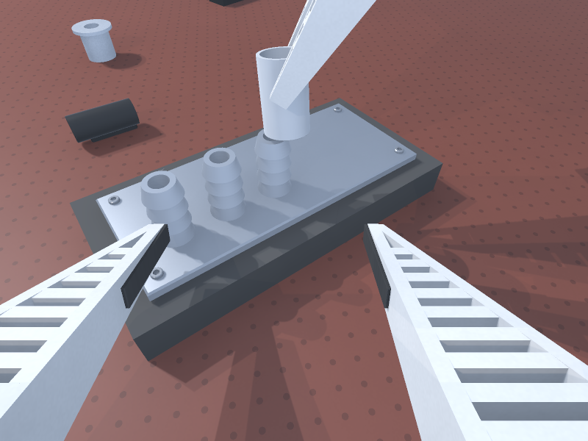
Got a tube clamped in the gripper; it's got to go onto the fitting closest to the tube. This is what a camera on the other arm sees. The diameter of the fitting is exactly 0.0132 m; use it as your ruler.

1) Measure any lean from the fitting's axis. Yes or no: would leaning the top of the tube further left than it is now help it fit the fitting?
no

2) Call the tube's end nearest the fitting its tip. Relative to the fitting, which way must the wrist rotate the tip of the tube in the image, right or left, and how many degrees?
Left, 3 degrees

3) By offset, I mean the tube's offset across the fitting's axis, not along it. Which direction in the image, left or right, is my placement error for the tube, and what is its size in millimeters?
Right, 5 mm

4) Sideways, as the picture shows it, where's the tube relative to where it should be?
Too far right

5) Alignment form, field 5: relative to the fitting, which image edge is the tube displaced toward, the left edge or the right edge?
Right edge

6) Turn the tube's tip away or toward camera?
away

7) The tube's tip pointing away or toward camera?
toward
